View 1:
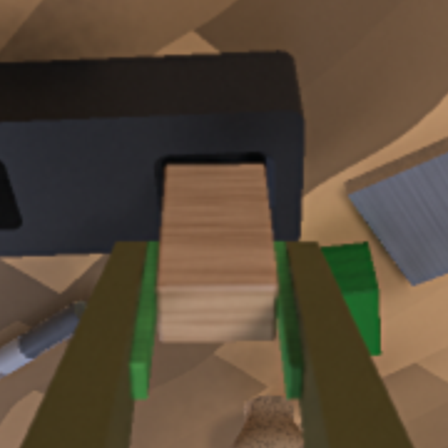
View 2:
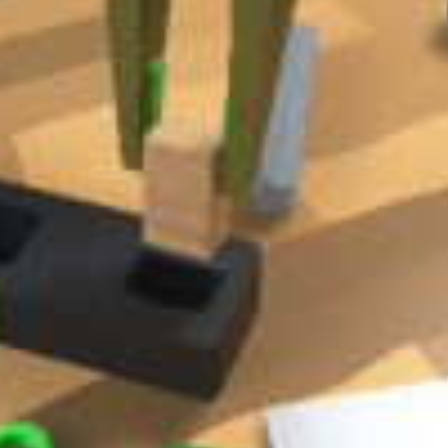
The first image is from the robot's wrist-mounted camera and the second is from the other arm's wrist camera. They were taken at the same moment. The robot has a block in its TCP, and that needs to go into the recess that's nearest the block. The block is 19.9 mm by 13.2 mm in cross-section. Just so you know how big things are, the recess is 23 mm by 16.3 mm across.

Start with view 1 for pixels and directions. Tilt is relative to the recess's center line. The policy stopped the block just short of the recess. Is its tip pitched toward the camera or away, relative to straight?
Its tip is pitched away from the camera.

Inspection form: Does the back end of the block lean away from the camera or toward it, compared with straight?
The back end leans 7° toward the camera.

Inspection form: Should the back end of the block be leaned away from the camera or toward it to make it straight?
The back end should be leaned 7° away from the camera.

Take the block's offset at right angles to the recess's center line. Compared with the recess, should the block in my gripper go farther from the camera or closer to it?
It should go farther from the camera.

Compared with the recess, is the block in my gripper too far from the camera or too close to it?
It's too close to the camera.
